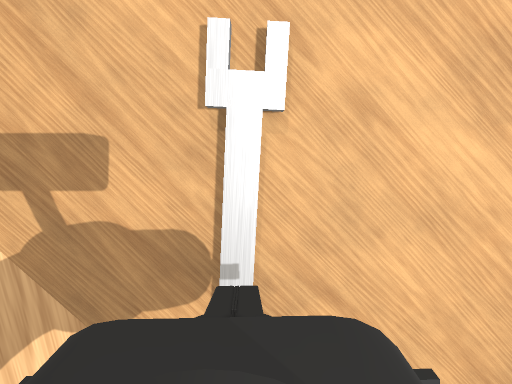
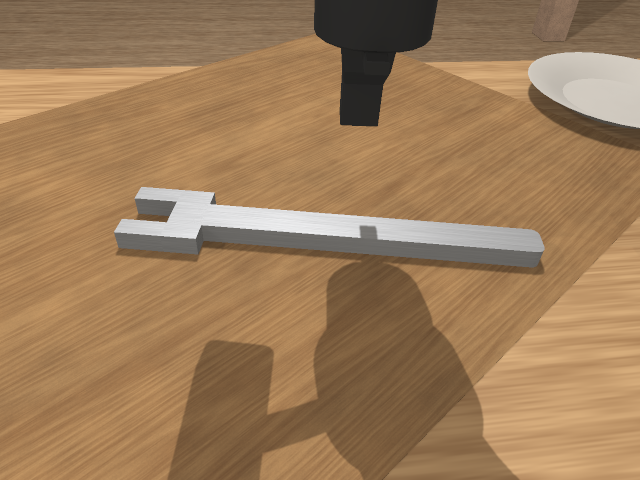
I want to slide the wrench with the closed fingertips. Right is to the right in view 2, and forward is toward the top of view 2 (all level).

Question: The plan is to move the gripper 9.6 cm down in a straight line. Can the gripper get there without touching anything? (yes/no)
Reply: no
